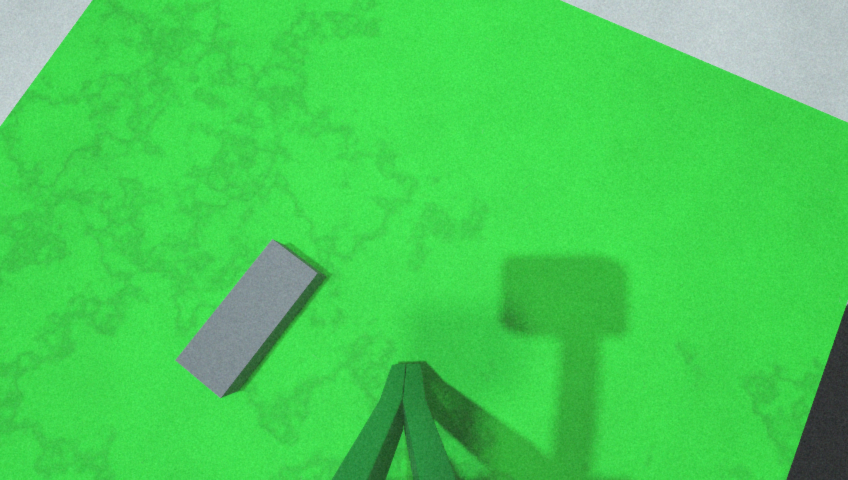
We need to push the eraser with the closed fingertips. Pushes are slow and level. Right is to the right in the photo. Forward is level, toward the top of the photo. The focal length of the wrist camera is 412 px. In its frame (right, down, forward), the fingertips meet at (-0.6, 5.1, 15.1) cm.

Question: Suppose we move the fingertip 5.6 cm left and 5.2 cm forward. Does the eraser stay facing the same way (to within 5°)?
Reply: No.

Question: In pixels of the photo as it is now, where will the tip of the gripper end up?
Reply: (264, 238)
